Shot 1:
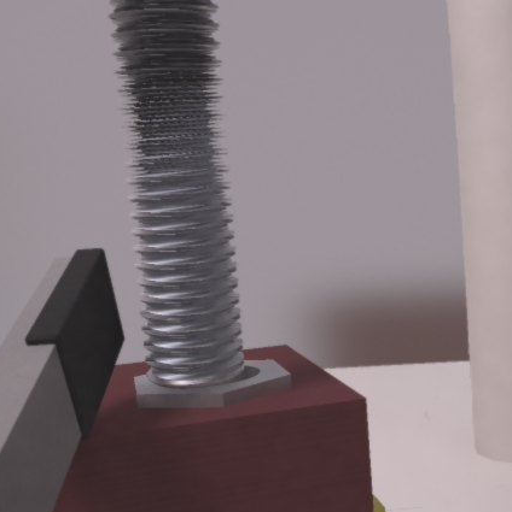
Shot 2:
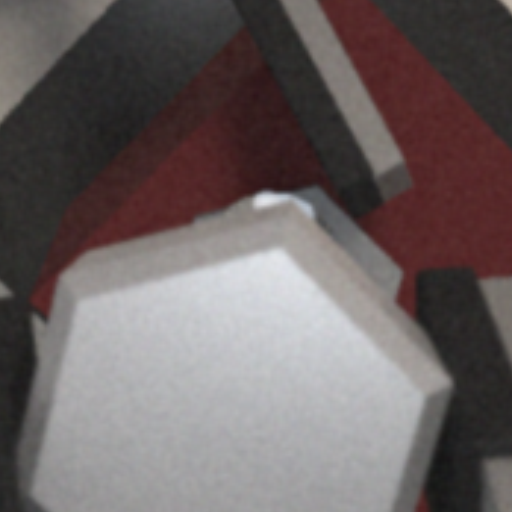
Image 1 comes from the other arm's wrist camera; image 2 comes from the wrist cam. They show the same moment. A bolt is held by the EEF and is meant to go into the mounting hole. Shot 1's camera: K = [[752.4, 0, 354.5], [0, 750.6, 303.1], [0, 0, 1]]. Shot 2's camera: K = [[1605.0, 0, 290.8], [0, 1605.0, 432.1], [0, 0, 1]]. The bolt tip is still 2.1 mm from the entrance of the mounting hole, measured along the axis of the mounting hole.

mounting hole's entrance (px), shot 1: [210, 375]
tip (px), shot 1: [196, 373]
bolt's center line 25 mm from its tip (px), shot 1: [185, 251]
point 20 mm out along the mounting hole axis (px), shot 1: [202, 281]
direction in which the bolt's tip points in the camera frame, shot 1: [0.04, 0.97, 0.23]
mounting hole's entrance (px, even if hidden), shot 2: [283, 304]
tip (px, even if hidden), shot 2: [271, 262]
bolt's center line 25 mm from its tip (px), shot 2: [264, 288]
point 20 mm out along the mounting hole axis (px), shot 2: [291, 341]
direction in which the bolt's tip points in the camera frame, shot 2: [0.02, -0.23, 0.97]
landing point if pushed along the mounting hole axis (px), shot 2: [270, 259]
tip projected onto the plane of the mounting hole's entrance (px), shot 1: [197, 383]
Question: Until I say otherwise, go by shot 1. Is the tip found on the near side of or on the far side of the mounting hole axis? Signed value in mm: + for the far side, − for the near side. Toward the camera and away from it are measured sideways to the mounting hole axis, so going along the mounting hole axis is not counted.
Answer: -6.4
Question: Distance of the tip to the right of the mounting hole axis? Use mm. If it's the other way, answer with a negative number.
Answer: -2.7
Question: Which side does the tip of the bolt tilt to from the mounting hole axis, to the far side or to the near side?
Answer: far side
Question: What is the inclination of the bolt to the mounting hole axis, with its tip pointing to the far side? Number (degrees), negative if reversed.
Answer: 7
